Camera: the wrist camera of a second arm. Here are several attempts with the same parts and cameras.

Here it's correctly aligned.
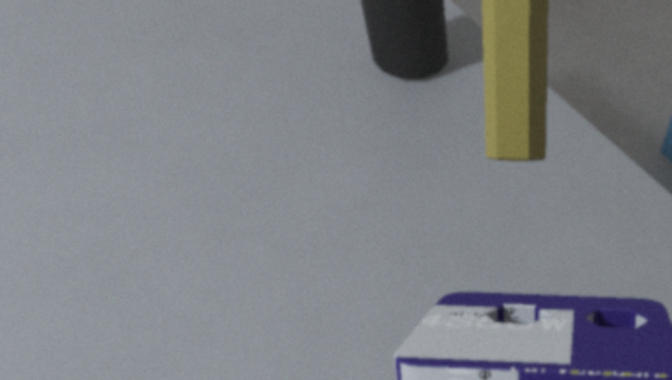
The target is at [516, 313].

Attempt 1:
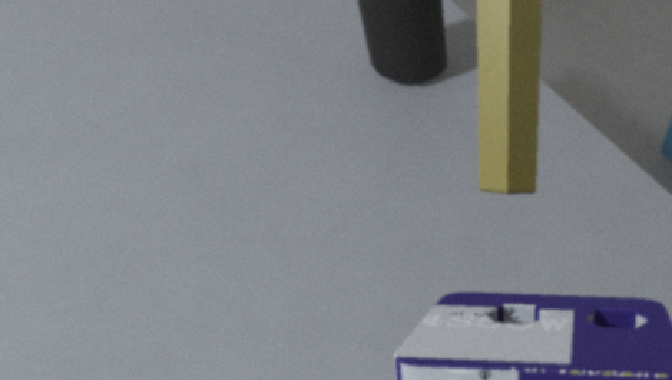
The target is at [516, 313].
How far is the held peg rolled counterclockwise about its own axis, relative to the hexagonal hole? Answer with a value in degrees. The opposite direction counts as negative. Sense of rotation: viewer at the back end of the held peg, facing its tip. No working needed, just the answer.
-24
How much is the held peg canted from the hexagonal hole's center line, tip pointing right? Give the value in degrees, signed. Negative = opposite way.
-1
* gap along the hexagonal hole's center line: 23.8 mm

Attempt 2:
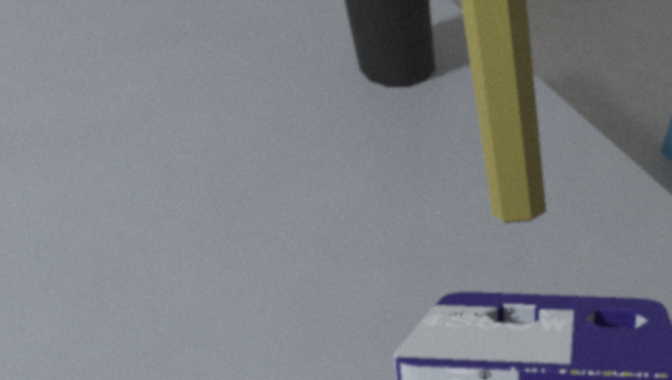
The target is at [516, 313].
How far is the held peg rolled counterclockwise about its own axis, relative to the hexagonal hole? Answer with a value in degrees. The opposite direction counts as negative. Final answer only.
1
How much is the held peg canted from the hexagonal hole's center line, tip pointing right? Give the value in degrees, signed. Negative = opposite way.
7
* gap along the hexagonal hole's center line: 17.5 mm

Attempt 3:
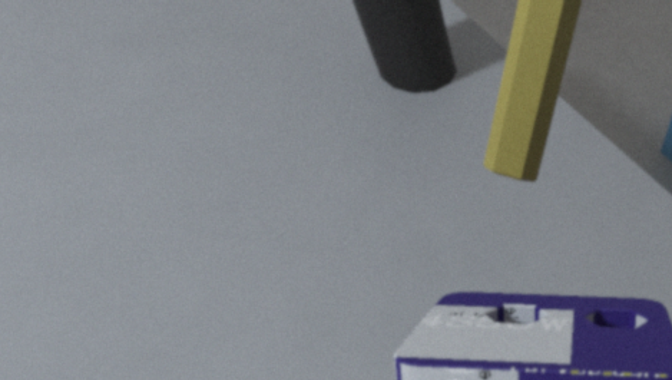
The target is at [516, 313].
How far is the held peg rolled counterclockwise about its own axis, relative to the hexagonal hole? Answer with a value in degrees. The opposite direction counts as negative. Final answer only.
0
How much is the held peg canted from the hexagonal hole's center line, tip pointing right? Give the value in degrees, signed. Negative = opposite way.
-14
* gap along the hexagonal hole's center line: 24.8 mm
